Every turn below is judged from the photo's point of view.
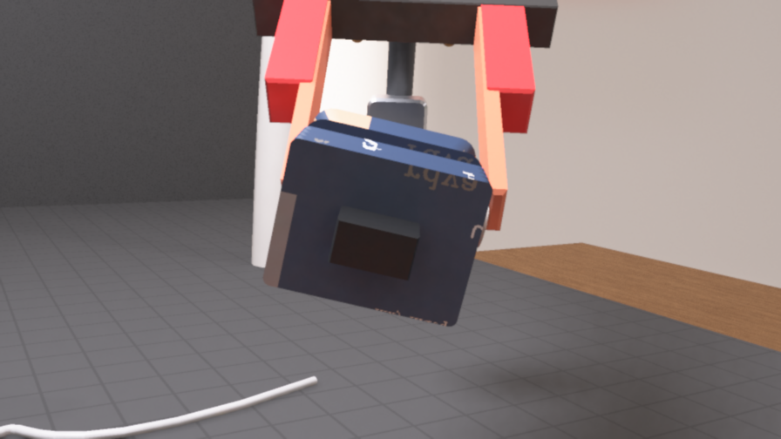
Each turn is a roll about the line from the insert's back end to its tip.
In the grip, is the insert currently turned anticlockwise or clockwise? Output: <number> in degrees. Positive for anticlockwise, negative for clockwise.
-10.9

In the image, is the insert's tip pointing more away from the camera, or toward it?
toward
